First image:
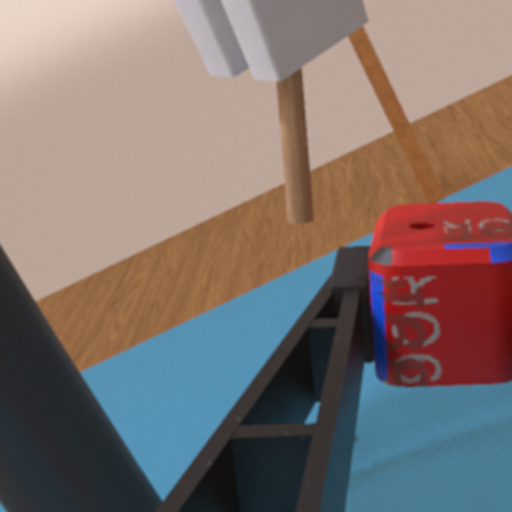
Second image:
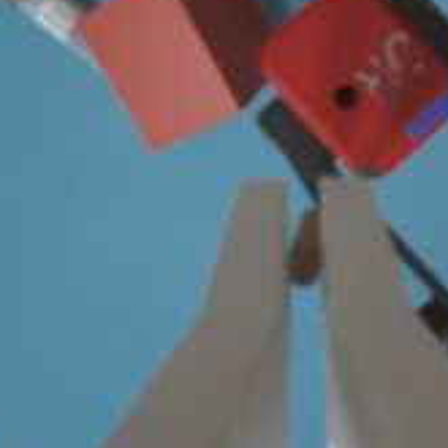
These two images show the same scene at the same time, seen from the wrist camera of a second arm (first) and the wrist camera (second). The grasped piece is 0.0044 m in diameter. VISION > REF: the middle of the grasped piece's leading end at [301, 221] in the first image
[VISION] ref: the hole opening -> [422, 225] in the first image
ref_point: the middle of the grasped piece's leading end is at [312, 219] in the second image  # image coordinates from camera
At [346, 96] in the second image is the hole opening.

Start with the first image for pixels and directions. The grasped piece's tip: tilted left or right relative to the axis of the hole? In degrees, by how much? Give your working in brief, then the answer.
Tip at [301, 221]
20 mm back along its center line: [291, 103]
If it were straight, that would be at [292, 103]
The difference has a component of 1.3 px left
At about 6.14 px/mm, that's 1.3 / 6.14 = 0.2 mm
Its back end leans asin(0.2 / 20) = 1° that way, so its tip points right
Final answer: right, 1°
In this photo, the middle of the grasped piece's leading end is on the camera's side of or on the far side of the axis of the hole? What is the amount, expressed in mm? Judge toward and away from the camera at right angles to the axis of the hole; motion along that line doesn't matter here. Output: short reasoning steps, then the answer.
Tip at [301, 221], hole at [422, 225]
Gap along the axis ≈ 5.1 mm
Pushed straight in, it lands at [303, 249]
Its miss has a component of 16.5 px towards the camera
Scale that way ≈ 1.6 px/mm
Offset = 16.5 / 1.6 = 10.3 mm
Final answer: camera's side, 10.3 mm
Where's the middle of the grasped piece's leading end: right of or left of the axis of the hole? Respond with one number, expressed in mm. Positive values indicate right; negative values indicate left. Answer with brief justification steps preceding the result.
Tip at [301, 221], hole at [422, 225]
Gap along the axis ≈ 5.1 mm
Pushed straight in, it lands at [303, 249]
Its miss has a component of 120.0 px left
Scale that way ≈ 5.66 px/mm
Offset = 120.0 / 5.66 = 21.2 mm
Final answer: -21.2
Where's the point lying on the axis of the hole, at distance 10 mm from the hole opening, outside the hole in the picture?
[419, 172]
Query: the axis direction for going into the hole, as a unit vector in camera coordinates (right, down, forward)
[0.03, 0.97, 0.24]
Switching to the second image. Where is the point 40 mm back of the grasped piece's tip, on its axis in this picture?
[303, 266]
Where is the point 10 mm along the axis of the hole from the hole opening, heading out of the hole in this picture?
[350, 96]
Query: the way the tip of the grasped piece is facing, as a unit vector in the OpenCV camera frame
[0.04, -0.03, 1.00]
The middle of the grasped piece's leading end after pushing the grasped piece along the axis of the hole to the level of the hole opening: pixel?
[311, 215]
